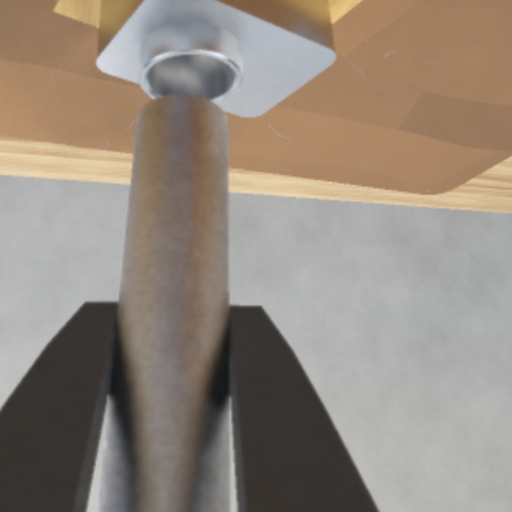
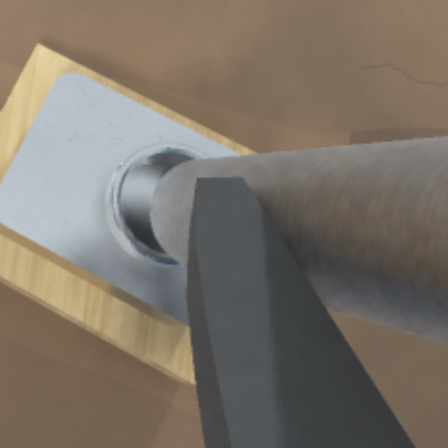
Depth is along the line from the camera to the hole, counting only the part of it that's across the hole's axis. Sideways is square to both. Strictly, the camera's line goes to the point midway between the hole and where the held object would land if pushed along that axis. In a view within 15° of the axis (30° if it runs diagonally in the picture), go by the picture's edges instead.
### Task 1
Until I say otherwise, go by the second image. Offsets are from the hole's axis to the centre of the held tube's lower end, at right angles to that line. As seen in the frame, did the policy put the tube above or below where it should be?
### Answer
Below
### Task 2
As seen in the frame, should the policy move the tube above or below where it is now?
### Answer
Above
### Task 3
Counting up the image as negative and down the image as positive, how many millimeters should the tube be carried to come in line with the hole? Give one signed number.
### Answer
-4.5 mm
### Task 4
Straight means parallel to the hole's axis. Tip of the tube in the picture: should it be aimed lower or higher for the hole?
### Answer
lower
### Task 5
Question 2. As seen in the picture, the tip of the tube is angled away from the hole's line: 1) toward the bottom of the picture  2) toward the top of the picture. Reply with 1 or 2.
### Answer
2
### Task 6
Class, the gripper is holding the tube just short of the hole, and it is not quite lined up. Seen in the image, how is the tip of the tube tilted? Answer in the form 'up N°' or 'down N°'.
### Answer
up 8°
